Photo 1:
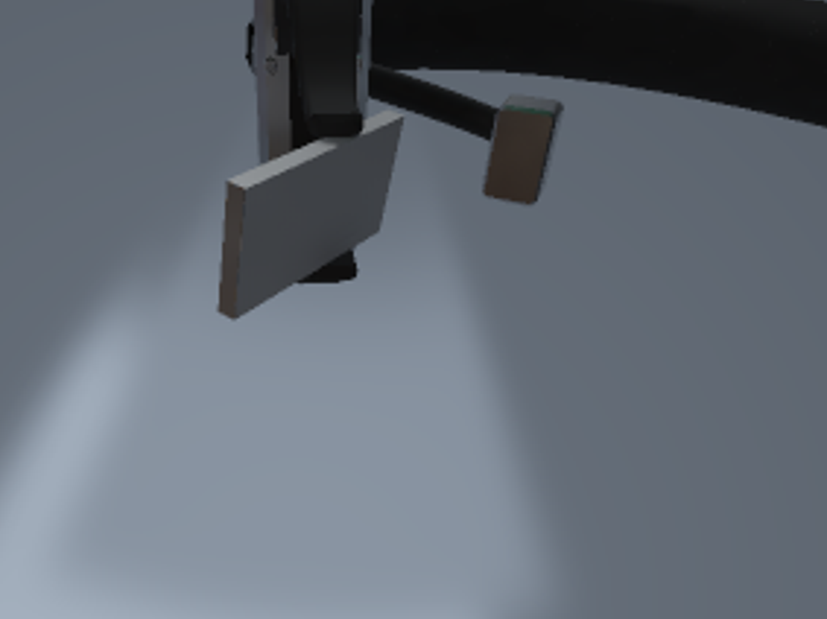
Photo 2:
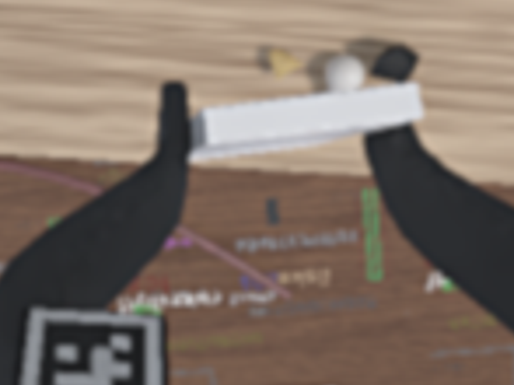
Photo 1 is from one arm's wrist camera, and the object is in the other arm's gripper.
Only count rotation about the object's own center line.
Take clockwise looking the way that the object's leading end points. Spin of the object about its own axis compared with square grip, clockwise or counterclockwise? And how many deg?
counterclockwise, 10°

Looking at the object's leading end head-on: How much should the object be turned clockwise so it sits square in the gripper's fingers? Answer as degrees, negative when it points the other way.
-10

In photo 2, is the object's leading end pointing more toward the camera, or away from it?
away
